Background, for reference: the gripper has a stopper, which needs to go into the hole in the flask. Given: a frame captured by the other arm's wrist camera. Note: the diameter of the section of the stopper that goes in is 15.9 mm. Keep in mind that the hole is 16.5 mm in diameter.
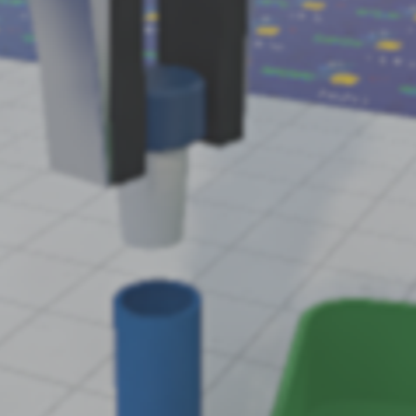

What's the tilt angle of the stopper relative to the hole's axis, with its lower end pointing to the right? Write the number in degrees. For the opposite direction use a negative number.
-1

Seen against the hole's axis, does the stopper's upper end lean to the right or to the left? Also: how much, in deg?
1° right

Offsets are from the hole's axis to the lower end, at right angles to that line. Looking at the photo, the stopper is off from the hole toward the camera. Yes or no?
No

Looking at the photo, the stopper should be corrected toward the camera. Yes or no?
Yes

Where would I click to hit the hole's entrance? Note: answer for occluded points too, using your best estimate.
(157, 298)

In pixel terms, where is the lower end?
(152, 236)

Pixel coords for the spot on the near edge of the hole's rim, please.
(157, 316)

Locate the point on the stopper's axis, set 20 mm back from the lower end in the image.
(151, 150)

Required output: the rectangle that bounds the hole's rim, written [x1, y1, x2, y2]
[120, 281, 194, 316]

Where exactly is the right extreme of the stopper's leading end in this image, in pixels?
(182, 236)

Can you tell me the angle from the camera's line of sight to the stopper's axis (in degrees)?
67

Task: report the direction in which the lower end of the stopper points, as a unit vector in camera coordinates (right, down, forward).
[-0.02, 0.95, 0.30]

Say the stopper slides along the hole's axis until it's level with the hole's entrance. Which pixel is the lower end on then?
(152, 292)

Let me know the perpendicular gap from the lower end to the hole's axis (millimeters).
3

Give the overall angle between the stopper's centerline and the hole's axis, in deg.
1
